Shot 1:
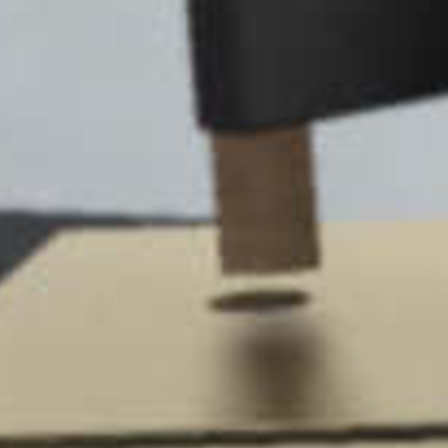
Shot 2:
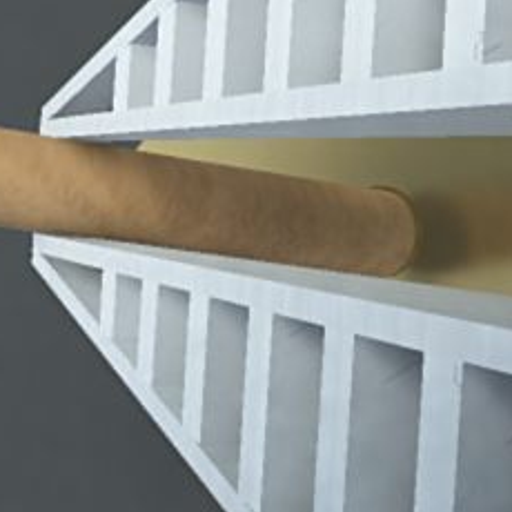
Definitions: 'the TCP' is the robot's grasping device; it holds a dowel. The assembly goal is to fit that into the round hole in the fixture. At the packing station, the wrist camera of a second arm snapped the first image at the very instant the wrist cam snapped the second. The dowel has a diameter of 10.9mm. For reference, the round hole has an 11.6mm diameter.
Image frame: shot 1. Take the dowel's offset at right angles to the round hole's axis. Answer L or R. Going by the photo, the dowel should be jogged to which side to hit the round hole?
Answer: L

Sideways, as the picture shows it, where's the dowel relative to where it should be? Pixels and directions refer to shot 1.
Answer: Too far right

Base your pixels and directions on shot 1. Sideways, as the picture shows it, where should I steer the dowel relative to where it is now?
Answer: Further left

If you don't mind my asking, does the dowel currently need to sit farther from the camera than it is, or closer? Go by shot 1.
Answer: farther

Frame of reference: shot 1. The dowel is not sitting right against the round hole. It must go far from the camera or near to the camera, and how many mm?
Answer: Far from the camera, by 2.5 mm.

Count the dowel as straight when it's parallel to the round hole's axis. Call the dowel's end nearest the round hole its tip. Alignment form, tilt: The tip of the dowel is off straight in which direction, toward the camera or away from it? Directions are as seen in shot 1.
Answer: The tip is off straight by 8° toward the camera.

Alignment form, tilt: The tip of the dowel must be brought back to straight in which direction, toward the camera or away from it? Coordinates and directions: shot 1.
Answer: The tip must be brought back 8° away from the camera.
